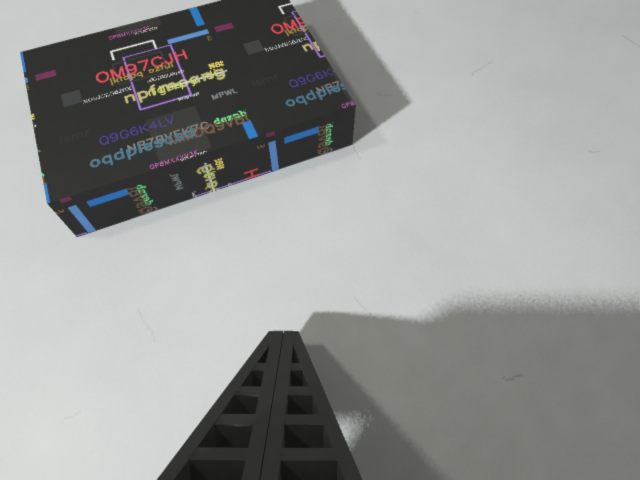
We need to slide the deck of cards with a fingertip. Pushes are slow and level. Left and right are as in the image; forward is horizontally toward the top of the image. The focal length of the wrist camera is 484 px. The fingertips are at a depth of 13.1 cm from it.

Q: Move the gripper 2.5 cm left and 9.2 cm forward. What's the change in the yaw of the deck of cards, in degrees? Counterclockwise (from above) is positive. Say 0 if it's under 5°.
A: 18

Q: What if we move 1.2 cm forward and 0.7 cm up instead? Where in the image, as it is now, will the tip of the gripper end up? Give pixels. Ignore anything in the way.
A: (284, 297)
